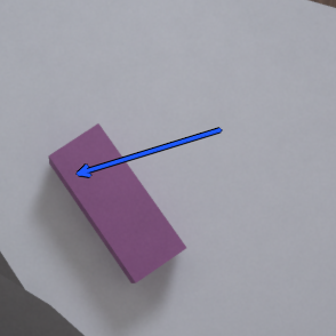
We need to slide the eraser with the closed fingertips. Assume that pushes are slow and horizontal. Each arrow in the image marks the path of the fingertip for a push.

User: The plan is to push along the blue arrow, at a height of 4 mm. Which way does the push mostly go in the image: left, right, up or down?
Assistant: left

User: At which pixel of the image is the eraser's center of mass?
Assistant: (115, 203)

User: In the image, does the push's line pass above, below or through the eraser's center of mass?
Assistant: Above it

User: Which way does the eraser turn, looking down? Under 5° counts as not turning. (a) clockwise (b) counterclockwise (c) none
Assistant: b
